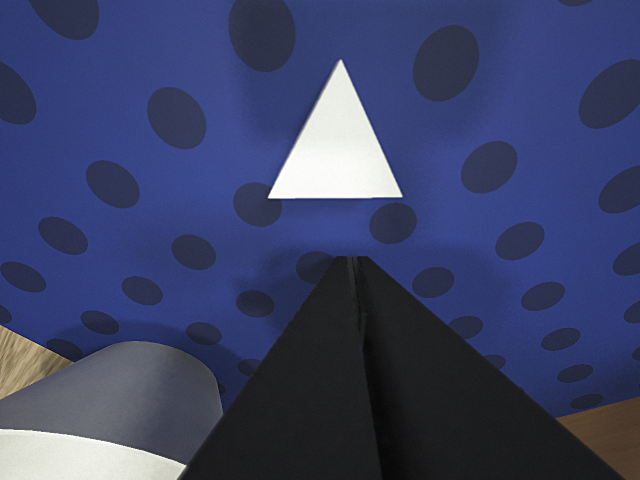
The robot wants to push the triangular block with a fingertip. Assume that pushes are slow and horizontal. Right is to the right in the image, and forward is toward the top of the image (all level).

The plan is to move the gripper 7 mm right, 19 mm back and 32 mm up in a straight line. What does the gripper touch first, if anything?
Nothing
